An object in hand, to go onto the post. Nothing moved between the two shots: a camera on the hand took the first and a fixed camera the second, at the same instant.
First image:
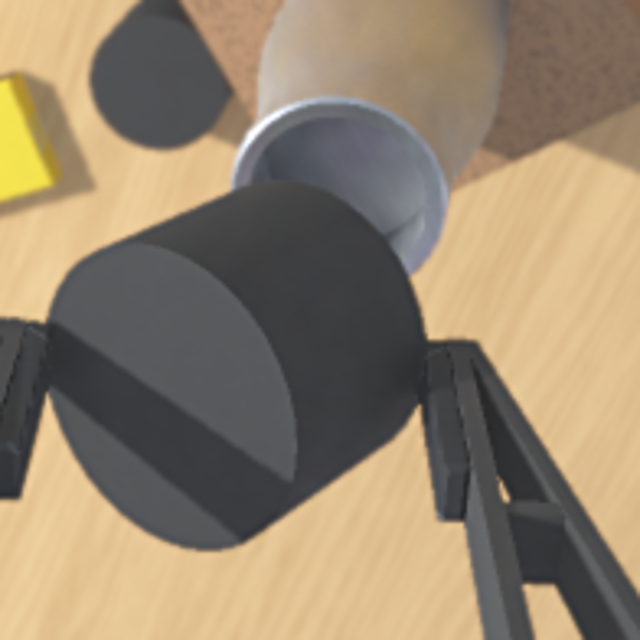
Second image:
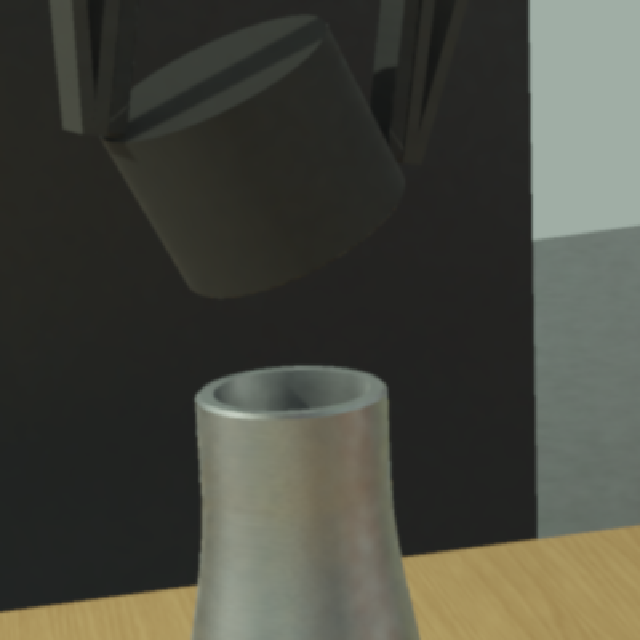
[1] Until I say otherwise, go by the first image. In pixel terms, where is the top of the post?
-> (336, 202)
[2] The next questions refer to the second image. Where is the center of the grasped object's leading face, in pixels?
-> (297, 230)
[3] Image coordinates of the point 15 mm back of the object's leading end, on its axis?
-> (237, 122)
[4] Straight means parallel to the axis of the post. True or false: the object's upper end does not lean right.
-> true
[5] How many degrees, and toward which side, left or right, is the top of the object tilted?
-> 23.9 degrees, left
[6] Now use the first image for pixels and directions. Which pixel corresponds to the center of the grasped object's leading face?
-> (302, 321)
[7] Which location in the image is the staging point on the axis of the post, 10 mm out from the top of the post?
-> (323, 239)
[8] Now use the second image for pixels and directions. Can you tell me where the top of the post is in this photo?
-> (292, 389)
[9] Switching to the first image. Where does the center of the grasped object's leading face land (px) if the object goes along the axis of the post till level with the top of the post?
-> (331, 236)
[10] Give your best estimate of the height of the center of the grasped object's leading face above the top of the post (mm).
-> 21
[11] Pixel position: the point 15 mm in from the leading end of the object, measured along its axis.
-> (205, 375)
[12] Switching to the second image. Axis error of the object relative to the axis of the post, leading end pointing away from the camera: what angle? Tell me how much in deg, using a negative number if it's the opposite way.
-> 12.1
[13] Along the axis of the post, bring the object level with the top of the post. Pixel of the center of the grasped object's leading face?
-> (305, 396)
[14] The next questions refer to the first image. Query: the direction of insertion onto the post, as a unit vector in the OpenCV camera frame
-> [0.19, -0.38, 0.90]
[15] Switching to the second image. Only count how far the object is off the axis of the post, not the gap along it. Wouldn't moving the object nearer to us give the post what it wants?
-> No
